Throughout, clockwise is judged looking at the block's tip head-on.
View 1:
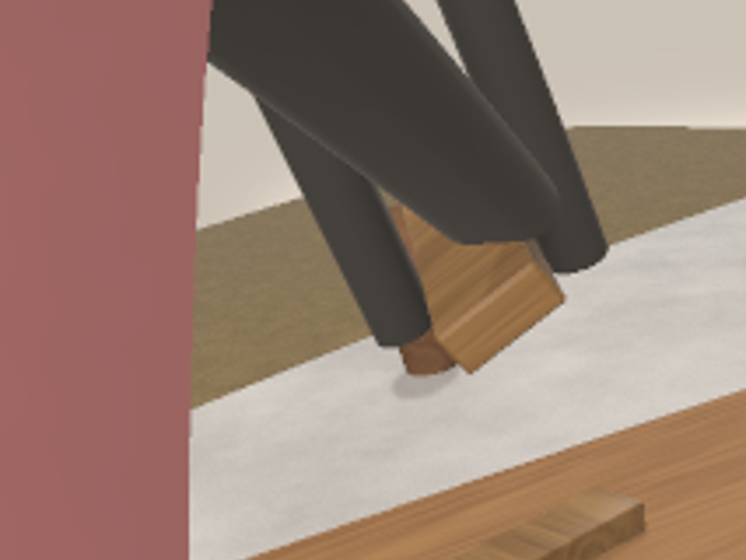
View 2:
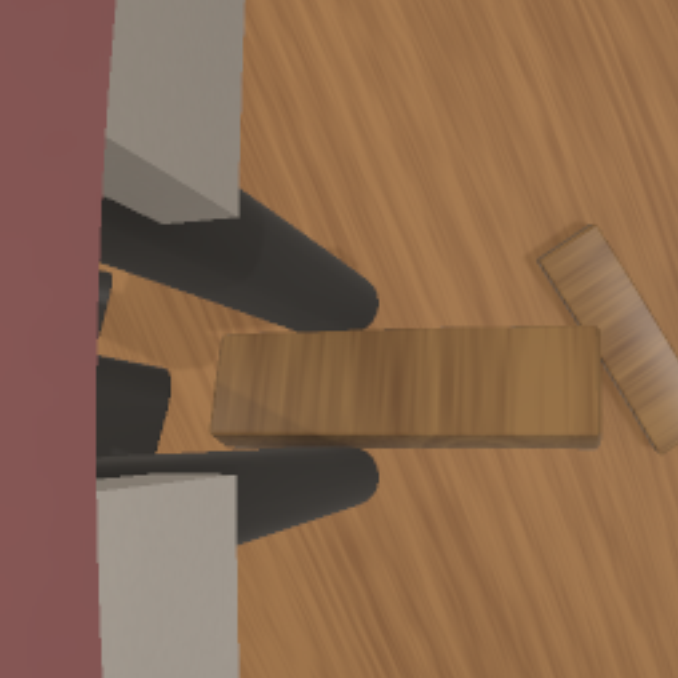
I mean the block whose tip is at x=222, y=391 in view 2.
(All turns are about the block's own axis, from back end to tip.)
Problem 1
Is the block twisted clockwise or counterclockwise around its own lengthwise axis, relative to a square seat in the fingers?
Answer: counterclockwise

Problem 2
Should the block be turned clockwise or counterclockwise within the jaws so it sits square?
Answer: clockwise
